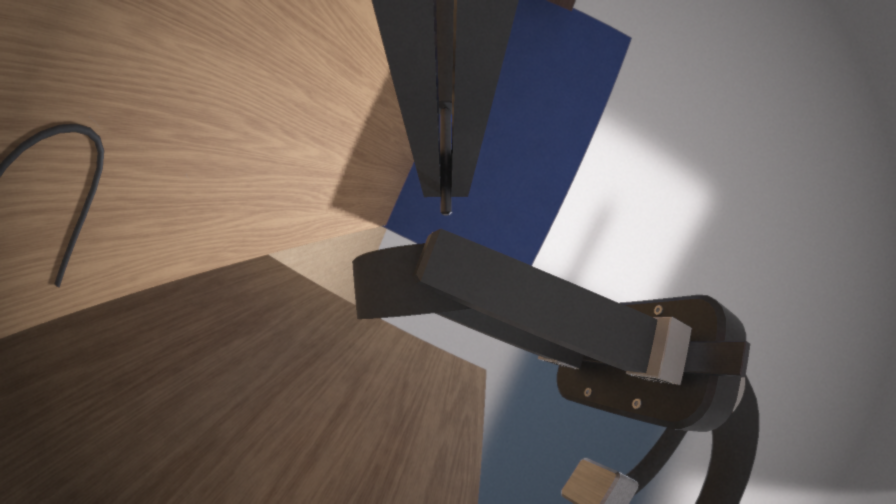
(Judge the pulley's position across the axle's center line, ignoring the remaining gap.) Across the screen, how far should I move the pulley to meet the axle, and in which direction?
10.3 mm to the right
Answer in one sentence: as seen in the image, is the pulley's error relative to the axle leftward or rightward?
Its error is leftward.
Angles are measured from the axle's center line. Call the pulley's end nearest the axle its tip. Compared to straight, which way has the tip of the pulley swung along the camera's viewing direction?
Away from the camera
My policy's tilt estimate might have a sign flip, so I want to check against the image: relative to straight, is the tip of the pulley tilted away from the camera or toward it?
The tip is tilted away from the camera.
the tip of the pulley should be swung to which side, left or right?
right
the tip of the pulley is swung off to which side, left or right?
left
